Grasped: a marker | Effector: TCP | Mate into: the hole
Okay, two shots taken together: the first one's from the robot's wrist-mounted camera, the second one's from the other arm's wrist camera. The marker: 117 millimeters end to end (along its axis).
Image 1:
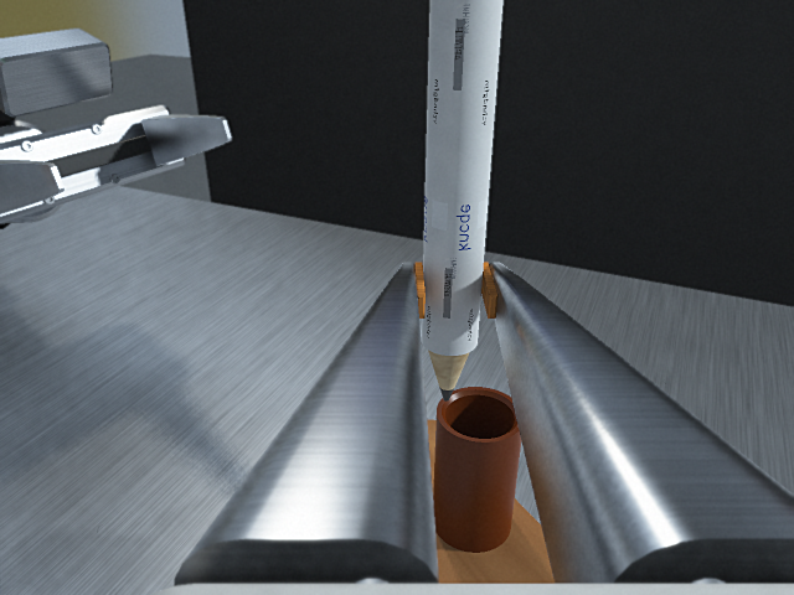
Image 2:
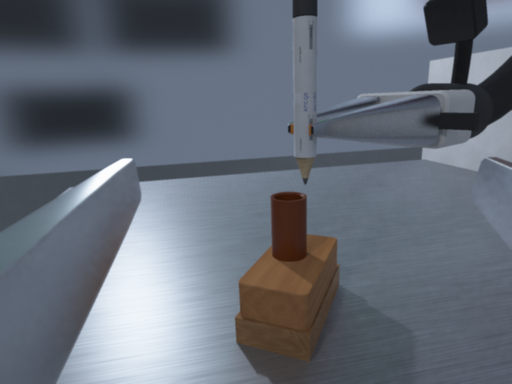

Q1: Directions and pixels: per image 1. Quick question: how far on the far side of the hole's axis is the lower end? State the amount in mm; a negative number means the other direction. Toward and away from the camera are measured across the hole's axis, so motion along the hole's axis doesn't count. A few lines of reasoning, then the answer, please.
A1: Image 1: lower end at (446, 399), hole at (480, 412)
Image 2: lower end at (305, 184), hole at (288, 196)
Let g be the gap along the axis, d the offset away from image 1's camera, and s the offset to the right in image 1
s ≈ -9.9 mm
In image 1 it looks 2.7 mm out along the axis: 0.78 g + 0.62 d + 0.02 s = 2.7
In image 2 it looks 8.1 mm out along the axis: 0.96 g - 0.15 d + 0.22 s = 8.1
Solving: g = 9.6 mm, d = -7.4 mm
Answer: -7.4

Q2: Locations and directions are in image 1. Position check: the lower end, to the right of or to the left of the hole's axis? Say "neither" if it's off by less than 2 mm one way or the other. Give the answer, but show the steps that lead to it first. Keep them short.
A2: Lower end at (446, 399), hole at (480, 412)
Gap along the axis ≈ 9.5 mm
Pushed straight in, it lands at (445, 426)
Its miss has a component of 34.0 px left
Scale that way ≈ 3.42 px/mm
Offset = 34.0 / 3.42 = 9.9 mm
Answer: Left

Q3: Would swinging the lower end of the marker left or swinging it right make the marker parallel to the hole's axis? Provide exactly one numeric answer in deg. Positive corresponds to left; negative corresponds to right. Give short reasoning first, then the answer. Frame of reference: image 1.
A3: Lower end at (446, 399)
50 mm back along its center line: (454, 236)
If it were straight, that would be at (453, 236)
The difference has a component of 0.5 px right
At about 4.07 px/mm, that's 0.5 / 4.07 = 0.1 mm
Its top leans asin(0.1 / 50) = 0° that way
Answer: 0

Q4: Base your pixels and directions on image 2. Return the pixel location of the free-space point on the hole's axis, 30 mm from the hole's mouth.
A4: (288, 154)

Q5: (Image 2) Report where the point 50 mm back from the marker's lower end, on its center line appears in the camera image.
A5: (305, 110)

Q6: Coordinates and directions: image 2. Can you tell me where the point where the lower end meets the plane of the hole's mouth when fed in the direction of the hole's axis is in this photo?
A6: (305, 197)
